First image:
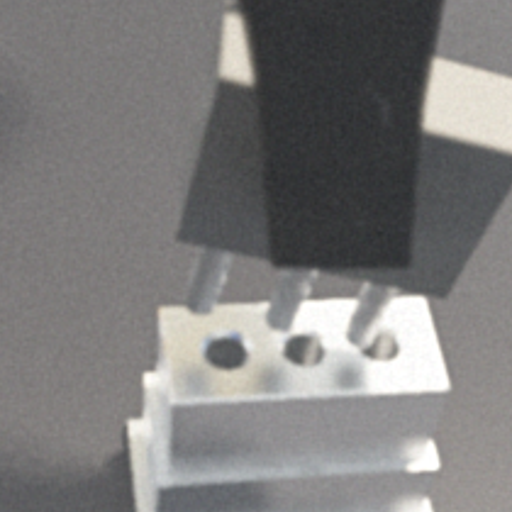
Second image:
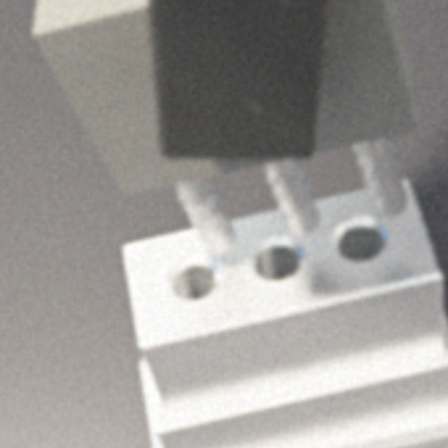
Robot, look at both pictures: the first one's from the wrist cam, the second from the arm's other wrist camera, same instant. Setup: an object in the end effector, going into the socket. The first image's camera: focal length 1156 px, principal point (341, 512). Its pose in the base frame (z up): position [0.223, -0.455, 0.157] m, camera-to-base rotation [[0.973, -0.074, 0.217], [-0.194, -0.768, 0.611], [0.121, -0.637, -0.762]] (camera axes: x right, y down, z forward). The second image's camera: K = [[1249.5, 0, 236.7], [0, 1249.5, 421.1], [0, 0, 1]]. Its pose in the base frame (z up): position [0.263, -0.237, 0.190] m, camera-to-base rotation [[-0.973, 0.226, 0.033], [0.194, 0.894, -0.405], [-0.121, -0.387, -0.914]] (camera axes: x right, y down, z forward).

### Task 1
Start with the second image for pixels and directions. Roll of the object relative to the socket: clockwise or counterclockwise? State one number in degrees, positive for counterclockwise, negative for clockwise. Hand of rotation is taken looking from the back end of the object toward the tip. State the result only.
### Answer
-10.1
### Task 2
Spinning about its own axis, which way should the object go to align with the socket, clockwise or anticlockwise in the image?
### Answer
It should go anticlockwise.
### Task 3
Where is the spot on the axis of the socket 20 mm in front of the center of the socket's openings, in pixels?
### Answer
(258, 162)
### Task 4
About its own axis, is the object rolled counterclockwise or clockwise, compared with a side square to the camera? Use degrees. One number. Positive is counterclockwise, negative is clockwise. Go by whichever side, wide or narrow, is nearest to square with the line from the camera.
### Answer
-15.0
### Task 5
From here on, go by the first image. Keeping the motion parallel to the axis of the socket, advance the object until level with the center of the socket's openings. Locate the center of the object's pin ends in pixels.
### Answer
(275, 348)
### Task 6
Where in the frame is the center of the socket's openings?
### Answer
(304, 346)
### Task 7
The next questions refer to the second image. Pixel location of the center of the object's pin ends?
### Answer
(304, 222)
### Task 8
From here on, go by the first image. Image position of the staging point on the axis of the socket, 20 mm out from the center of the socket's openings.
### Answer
(322, 253)
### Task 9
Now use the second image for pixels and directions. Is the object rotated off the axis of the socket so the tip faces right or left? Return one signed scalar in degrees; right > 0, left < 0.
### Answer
+8.8
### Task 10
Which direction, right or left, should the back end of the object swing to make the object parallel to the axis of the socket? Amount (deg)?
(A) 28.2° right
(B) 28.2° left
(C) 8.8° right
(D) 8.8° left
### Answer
C
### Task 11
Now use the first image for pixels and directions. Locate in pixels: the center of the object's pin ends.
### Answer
(279, 319)
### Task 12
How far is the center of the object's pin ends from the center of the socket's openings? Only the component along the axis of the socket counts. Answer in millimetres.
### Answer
6.5 mm
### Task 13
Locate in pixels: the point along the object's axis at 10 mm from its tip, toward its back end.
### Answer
(298, 275)
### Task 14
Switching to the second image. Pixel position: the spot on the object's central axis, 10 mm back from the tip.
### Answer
(284, 172)
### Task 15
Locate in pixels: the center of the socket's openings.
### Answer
(277, 259)
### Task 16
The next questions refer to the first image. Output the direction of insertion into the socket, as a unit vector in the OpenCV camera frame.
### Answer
[-0.15, 0.52, 0.84]
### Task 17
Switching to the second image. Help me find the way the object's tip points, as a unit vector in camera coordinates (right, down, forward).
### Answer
[0.30, 0.51, 0.80]
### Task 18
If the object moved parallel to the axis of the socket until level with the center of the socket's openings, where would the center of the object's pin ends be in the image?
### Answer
(308, 251)
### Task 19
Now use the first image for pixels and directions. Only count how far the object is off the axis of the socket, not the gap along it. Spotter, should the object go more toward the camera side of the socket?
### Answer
No
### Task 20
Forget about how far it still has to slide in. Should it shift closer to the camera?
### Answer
No
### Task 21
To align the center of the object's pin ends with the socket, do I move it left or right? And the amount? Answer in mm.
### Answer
right, 4.4 mm
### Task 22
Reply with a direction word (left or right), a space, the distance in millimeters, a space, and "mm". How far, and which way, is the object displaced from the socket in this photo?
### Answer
left 4.4 mm
